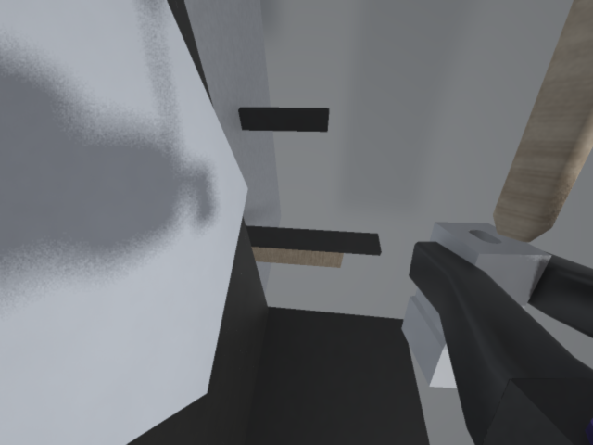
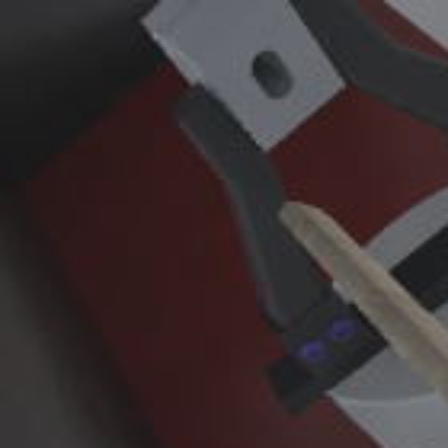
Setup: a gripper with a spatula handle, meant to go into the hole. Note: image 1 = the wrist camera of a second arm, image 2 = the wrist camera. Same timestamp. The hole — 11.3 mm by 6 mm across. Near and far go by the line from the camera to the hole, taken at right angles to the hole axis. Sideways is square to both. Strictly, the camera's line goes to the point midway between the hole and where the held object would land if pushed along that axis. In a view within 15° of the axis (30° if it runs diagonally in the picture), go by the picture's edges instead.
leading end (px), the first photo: (513, 236)
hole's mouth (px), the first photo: (484, 236)
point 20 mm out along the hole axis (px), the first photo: (505, 176)
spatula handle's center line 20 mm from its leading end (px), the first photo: (553, 144)
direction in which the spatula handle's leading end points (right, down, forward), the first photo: [0.00, 0.92, 0.40]
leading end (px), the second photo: (296, 209)
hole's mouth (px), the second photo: (272, 75)
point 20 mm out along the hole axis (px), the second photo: (304, 98)
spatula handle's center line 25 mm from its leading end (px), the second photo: (340, 255)
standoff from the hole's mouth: 10 mm
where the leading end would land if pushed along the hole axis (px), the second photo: (281, 193)
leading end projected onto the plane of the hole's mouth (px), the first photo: (497, 274)

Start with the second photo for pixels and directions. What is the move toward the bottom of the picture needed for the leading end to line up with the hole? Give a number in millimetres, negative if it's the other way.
-25

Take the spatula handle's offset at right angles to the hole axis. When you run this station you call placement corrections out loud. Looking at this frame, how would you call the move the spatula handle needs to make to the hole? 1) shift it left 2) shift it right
1

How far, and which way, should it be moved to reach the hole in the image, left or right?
7 mm left

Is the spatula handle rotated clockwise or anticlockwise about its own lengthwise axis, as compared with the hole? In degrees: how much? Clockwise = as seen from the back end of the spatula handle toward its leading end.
29° anticlockwise

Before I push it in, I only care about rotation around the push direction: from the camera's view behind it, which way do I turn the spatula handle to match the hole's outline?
Clockwise

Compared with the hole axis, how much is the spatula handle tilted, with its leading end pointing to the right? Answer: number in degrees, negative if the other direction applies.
0

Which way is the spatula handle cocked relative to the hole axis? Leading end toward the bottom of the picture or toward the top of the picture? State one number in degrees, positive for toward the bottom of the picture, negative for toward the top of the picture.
0
